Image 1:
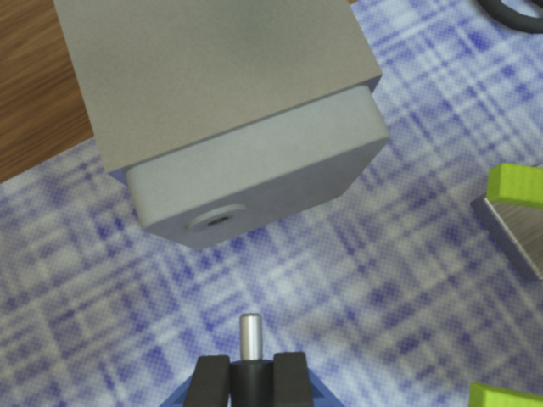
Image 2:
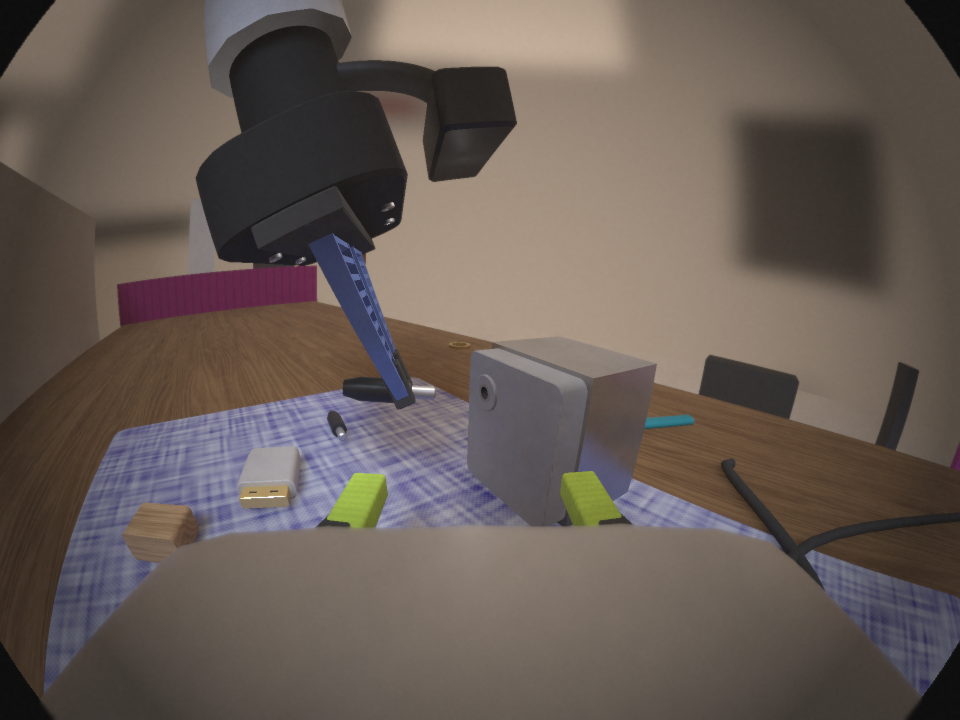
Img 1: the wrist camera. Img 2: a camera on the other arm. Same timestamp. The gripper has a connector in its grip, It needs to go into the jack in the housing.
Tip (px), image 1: (250, 313)
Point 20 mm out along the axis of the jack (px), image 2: (445, 399)
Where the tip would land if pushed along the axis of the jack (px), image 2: (484, 385)
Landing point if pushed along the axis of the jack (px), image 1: (216, 218)
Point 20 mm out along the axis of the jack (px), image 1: (244, 293)
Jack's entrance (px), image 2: (484, 393)
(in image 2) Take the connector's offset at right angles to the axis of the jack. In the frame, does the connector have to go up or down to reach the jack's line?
It has to go down in the frame.
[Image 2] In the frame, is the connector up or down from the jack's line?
It's up from the line in the frame.
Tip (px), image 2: (435, 393)
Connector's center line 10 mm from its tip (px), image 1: (251, 357)
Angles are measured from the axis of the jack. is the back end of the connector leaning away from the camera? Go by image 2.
yes
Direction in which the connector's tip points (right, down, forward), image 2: [0.96, 0.07, 0.26]
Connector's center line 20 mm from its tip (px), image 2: (387, 390)
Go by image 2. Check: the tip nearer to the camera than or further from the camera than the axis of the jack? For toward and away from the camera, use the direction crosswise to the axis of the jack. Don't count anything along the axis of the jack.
Nearer
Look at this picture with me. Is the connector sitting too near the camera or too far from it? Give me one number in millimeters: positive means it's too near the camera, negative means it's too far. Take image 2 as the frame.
+2 mm
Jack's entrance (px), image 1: (218, 221)
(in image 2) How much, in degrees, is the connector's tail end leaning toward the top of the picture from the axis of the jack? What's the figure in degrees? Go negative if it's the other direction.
12
